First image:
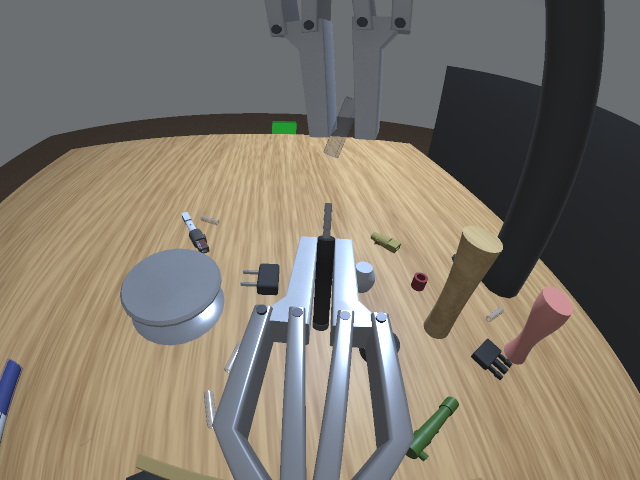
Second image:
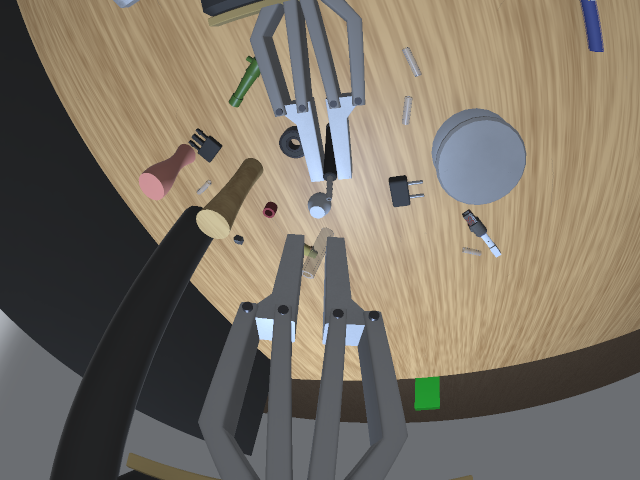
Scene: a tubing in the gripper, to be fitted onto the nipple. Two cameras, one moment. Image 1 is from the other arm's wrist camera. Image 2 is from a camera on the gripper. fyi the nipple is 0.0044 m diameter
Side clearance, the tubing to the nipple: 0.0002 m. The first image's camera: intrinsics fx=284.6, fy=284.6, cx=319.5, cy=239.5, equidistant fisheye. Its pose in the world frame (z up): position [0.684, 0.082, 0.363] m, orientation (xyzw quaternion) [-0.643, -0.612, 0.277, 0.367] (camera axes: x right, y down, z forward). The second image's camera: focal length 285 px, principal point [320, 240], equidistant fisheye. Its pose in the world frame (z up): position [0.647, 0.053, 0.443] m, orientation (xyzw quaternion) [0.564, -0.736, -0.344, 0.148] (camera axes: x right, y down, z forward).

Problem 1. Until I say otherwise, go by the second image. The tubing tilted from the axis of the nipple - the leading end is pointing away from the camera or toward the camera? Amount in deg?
away, 5°
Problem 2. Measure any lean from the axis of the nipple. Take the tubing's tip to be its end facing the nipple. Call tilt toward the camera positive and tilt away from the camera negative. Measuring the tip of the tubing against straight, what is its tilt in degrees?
-5°
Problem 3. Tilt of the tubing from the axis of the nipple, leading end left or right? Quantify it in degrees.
right, 20°
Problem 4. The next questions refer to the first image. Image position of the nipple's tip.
[328, 203]
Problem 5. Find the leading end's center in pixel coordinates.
[330, 155]
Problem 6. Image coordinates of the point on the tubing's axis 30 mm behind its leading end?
[353, 100]
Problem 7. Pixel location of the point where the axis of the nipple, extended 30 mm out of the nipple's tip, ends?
[332, 145]
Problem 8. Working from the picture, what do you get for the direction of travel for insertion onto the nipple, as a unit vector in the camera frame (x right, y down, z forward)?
[-0.06, 0.96, 0.28]
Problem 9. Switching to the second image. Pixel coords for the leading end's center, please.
[327, 231]
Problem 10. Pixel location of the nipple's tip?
[329, 199]
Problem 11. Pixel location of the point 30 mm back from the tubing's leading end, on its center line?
[307, 274]
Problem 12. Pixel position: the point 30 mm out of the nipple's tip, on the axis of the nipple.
[327, 240]
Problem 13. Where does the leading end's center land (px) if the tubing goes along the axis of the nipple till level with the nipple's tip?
[329, 198]
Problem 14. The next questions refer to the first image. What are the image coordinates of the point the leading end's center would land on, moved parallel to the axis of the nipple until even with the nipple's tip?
[327, 203]
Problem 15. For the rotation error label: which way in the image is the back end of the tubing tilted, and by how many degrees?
Right, 18°
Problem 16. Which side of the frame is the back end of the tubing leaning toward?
Right
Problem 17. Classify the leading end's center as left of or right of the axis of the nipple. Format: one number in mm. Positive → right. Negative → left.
-0.5
